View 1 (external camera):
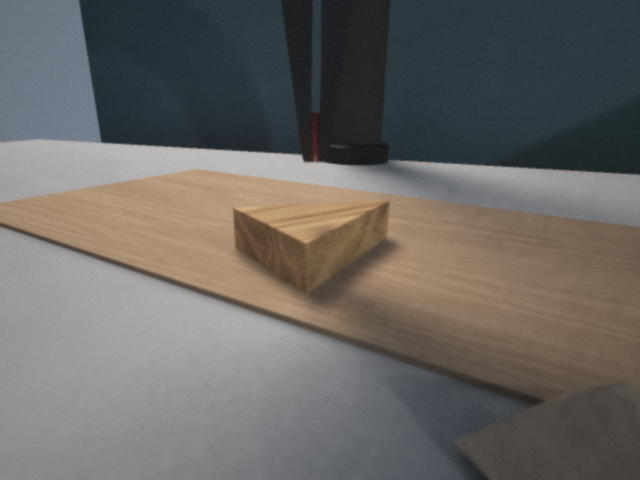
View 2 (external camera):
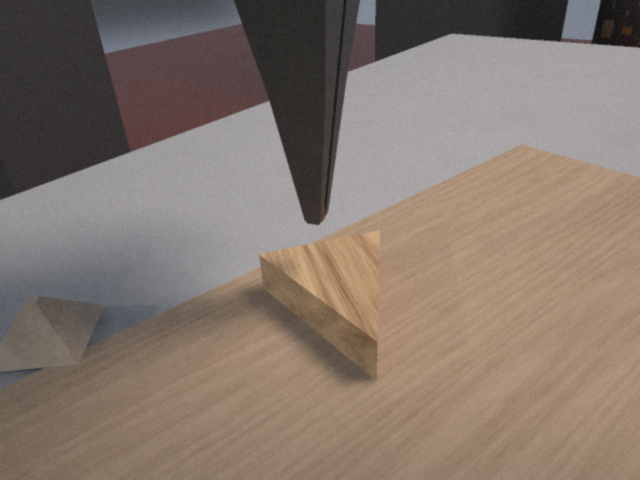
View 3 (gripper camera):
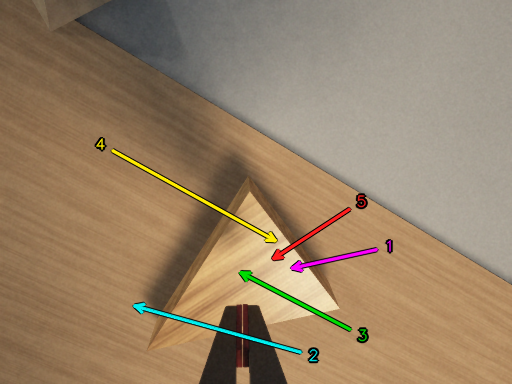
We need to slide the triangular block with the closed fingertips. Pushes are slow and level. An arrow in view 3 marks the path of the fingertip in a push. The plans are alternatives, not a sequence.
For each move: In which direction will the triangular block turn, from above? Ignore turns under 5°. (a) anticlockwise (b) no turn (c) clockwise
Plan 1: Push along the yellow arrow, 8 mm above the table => c
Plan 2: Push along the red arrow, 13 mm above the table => b
